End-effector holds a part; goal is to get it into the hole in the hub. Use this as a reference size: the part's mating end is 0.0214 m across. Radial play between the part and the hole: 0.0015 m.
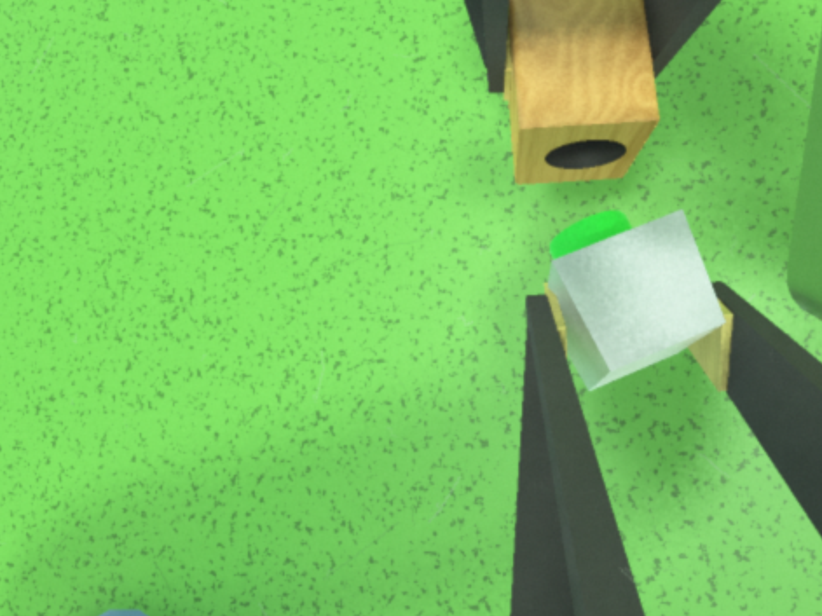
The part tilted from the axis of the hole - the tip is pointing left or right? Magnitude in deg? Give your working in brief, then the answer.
Tip at (586, 230)
30 mm back along its center line: (638, 339)
If it were straight, that would be at (598, 349)
The difference has a component of 40.4 px right
At about 4.17 px/mm, that's 40.4 / 4.17 = 9.7 mm
Its tail end leans asin(9.7 / 30) = 19° that way, so its tip points left
So: left, 19°
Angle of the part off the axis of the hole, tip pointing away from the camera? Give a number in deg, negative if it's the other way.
5
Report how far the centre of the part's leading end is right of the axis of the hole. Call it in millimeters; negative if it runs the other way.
-2.0
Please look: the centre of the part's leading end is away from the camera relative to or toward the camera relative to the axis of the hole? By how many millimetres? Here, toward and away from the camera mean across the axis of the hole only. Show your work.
Tip at (586, 230), hole at (585, 155)
Gap along the axis ≈ 27.1 mm
Pushed straight in, it lands at (575, 132)
Its miss has a component of 24.1 px toward the camera
Scale that way ≈ 1.29 px/mm
Offset = 24.1 / 1.29 = 18.7 mm
So: toward, 18.7 mm
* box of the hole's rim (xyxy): [544, 139, 626, 169]
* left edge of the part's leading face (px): (549, 247)
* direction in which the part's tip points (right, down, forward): [-0.38, -0.87, 0.32]
